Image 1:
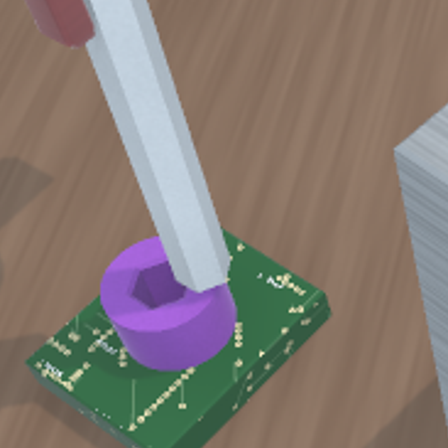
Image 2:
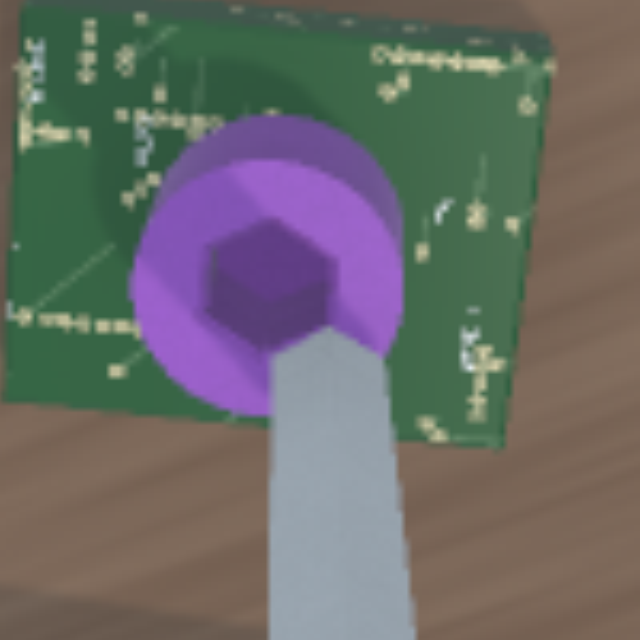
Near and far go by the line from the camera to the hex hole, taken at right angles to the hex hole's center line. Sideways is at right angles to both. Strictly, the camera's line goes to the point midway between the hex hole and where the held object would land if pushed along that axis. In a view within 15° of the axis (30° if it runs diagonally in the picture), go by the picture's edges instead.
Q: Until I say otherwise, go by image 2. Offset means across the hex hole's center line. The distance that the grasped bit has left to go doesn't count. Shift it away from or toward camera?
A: Toward
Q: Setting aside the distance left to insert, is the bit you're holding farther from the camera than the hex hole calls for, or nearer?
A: Farther
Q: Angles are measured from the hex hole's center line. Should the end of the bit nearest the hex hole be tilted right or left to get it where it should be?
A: right
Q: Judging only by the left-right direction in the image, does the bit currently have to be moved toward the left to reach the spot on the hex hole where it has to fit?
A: Yes
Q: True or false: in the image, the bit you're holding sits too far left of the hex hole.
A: False
